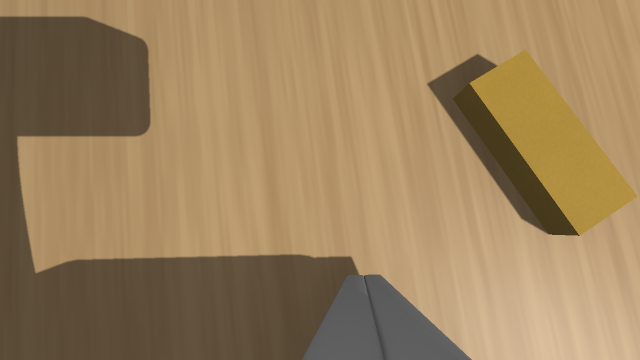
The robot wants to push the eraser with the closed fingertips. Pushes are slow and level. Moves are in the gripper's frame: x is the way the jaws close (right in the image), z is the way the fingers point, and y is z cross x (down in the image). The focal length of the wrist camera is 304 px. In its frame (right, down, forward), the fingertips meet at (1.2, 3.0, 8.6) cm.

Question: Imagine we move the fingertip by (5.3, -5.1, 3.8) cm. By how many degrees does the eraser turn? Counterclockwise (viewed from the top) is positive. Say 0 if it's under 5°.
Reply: -33

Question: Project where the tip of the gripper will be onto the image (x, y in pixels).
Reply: (519, 73)
